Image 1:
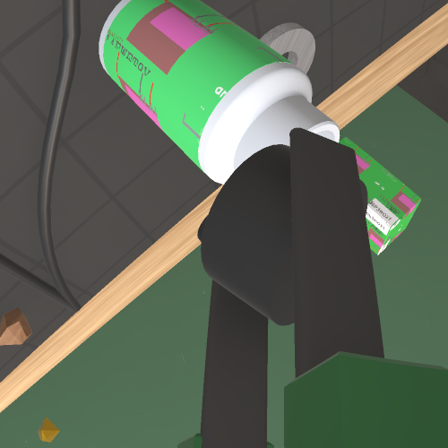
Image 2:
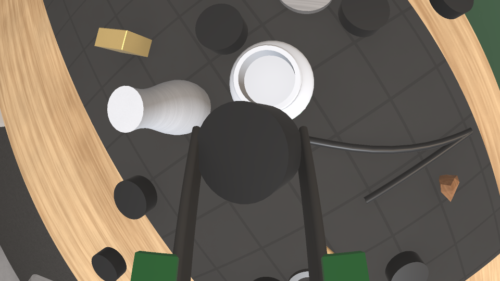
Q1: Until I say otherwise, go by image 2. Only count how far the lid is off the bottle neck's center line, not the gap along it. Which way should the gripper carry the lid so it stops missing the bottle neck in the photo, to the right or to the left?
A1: It should carry it to the right.

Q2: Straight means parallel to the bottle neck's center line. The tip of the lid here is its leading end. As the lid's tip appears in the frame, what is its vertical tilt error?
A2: Tip tilted down

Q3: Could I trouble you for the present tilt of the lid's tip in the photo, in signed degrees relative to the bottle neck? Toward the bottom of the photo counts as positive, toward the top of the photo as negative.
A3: +3°

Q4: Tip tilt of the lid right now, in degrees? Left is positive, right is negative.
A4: -14°

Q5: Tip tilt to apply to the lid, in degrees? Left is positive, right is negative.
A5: +14°

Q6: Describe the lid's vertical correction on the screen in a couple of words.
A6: Move it up

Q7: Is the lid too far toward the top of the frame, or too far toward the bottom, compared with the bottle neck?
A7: Too far toward the bottom

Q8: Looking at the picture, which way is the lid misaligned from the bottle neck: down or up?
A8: Down
